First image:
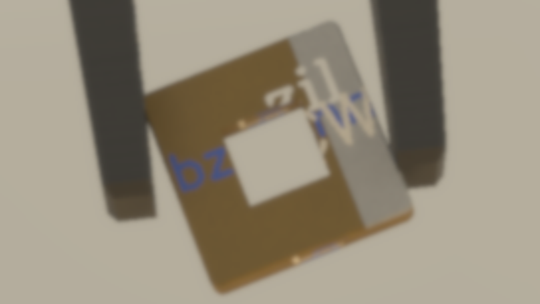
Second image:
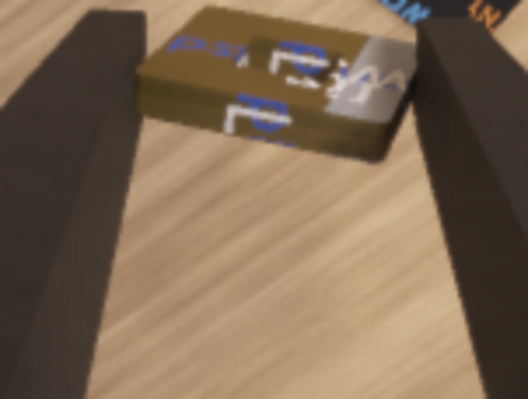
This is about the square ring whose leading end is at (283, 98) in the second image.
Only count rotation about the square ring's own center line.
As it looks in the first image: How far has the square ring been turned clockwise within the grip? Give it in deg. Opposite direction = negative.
-15
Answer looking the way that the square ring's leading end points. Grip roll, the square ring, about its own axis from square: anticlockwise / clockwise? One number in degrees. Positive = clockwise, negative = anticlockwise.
15
